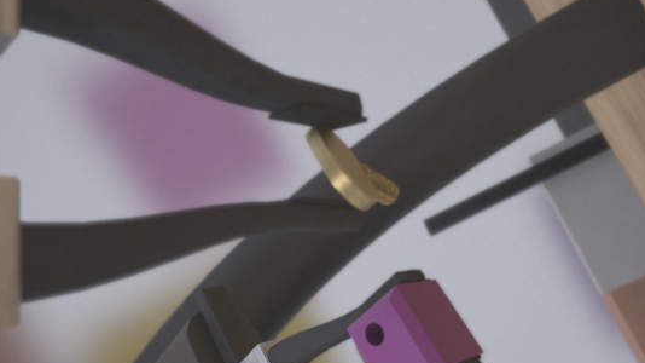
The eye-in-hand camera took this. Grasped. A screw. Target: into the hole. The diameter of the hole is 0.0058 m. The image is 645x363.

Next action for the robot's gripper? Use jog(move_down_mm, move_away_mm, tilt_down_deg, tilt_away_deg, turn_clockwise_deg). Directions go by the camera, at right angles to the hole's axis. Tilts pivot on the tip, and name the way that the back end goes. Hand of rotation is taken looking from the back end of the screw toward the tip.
jog(31.1, 15.4, 12, 12, 0)

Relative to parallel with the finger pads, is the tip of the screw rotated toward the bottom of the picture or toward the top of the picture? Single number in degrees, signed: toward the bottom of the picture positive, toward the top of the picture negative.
+9.8

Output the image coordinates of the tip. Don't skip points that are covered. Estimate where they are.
(388, 193)

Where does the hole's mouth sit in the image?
(374, 334)

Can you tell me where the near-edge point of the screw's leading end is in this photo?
(399, 192)

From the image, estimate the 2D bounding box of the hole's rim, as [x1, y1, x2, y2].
[365, 322, 384, 346]

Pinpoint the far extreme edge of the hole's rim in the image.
(365, 334)

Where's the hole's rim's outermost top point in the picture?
(373, 322)

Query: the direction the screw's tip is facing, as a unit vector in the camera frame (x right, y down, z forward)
[0.52, 0.17, 0.84]

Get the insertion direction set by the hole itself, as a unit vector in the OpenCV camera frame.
[0.67, -0.05, 0.74]

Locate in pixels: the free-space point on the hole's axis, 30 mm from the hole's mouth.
(283, 357)

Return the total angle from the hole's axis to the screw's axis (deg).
16.3 deg
